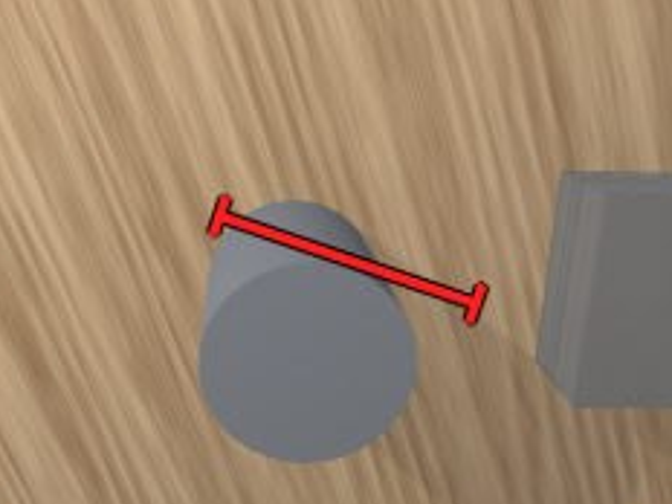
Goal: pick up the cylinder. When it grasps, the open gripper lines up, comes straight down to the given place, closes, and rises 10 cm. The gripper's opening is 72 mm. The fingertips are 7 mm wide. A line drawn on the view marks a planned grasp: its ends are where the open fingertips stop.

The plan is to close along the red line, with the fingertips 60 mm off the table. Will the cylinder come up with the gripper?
No.
